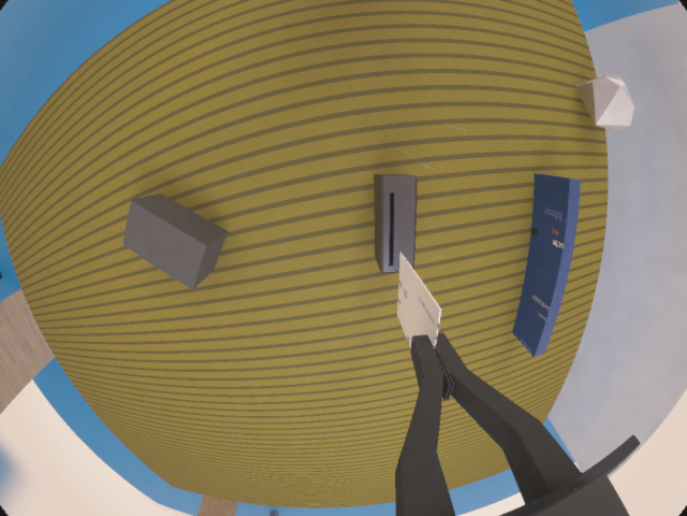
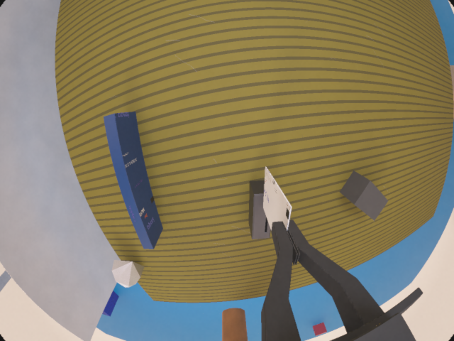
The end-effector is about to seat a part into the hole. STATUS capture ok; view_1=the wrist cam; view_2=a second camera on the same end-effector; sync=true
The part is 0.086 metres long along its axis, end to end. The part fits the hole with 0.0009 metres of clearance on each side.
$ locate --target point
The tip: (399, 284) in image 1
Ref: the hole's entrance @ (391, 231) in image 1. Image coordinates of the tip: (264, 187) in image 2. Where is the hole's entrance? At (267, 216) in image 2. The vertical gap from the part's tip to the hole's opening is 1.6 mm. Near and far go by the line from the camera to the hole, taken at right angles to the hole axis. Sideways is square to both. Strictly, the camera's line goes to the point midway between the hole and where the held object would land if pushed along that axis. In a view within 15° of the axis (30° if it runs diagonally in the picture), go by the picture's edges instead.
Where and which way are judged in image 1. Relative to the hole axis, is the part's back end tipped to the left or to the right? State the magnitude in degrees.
right, 1°
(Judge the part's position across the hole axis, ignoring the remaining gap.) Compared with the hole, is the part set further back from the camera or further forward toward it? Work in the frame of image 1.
Further back
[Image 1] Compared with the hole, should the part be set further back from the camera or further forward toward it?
Further forward
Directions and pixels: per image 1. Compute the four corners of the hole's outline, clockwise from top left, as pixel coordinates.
(390, 193), (393, 193), (392, 266), (389, 266)
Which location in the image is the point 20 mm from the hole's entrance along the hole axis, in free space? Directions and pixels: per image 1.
(397, 238)
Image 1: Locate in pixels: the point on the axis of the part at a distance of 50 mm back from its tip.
(415, 318)
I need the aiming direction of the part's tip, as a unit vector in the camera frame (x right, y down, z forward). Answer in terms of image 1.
[-0.02, -0.33, 0.94]
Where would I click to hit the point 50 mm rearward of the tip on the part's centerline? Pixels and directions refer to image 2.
(275, 211)
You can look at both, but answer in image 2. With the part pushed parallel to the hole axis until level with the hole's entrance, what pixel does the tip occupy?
(264, 187)
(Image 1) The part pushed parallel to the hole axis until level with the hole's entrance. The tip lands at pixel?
(398, 284)
